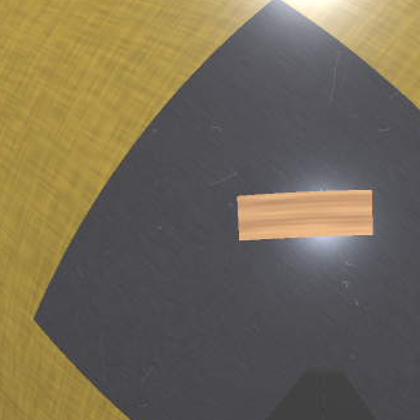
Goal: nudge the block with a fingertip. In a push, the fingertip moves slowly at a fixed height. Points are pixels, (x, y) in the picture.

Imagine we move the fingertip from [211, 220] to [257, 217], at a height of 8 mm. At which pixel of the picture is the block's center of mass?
[305, 214]

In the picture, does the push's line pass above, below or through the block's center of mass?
Through it

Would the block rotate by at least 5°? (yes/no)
no
